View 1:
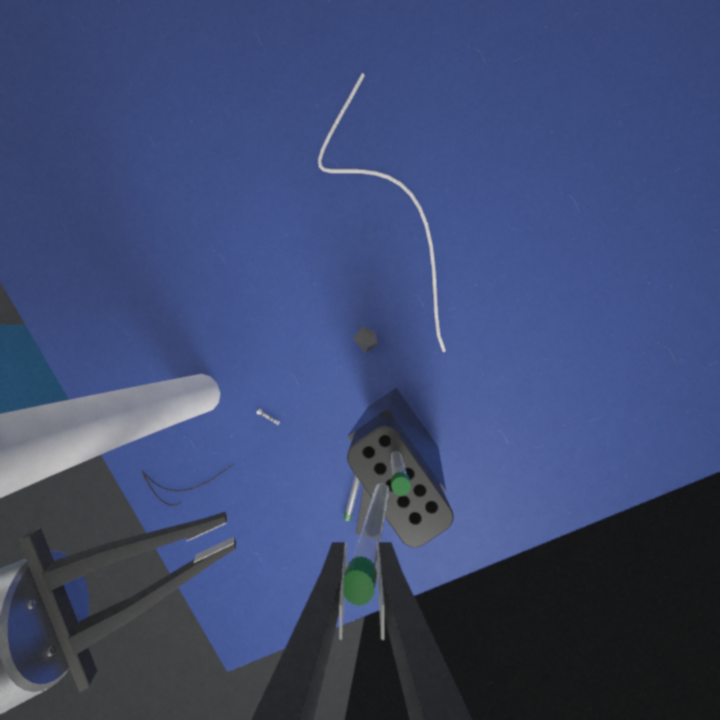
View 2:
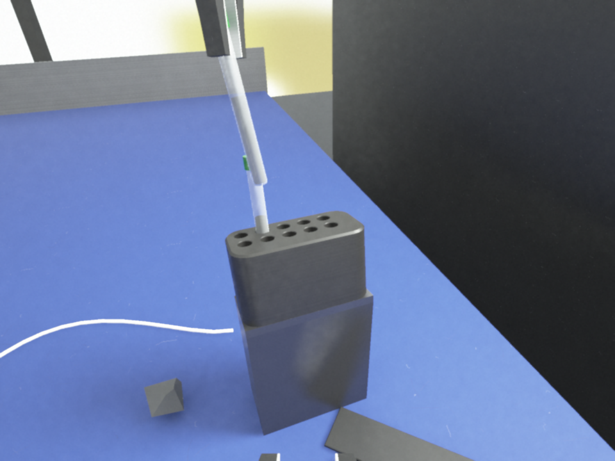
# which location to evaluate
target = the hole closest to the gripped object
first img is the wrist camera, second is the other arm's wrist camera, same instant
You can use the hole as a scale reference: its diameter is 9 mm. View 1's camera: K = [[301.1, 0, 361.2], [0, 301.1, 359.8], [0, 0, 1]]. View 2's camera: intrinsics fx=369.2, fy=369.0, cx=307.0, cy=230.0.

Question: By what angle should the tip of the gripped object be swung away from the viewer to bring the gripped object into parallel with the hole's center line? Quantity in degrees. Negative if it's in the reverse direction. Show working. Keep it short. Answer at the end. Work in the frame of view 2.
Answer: If it were straight, the gripped object would be seen about 75° from end-on
It's seen about 73° from end-on
Its back end leans 75 - 73 = 2° toward the viewer, so its tip points away from the viewer
=> -2
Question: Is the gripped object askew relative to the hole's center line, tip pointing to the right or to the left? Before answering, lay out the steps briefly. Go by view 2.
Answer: Tip at (260, 183)
50 mm back along its center line: (237, 96)
If it were straight, that would be at (247, 94)
The difference has a component of 10.6 px to the left
At about 1.88 px/mm, that's 10.6 / 1.88 = 5.6 mm
Its back end leans asin(5.6 / 50) = 6° that way, so its tip points to the right
=> right
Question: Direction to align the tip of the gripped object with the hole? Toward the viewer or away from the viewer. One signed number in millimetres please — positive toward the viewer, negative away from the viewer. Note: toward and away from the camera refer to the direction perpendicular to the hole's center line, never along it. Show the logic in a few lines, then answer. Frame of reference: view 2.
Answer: View 2: tip at (260, 183), hole at (267, 238)
View 1: tip at (382, 490), hole at (380, 468)
Let g be the gap along the axis, d the offset away from view 2's camera, and s the offset to the right in view 2
s ≈ 0.7 mm
In view 2 it looks 32.8 mm out along the axis: 0.92 g + 0.4 d = 32.8
In view 1 it looks 1.3 mm across the axis (right is positive): 0.9 d + 0.43 s = 1.3
Solving: g = 35.2 mm, d = 1.1 mm
=> +1.1
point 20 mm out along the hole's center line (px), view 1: (380, 479)
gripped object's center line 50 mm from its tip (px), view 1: (372, 528)
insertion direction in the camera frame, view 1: [0.06, 0.00, 1.00]
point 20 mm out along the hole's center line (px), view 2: (263, 208)
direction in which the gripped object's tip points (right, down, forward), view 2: [0.19, 0.88, 0.44]
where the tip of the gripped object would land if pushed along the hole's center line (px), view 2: (268, 237)
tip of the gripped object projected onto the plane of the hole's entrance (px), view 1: (382, 469)
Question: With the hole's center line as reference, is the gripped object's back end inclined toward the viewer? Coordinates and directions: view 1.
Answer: yes
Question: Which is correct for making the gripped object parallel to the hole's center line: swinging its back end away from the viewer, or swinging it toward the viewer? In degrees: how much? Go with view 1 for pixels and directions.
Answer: away, 5 degrees
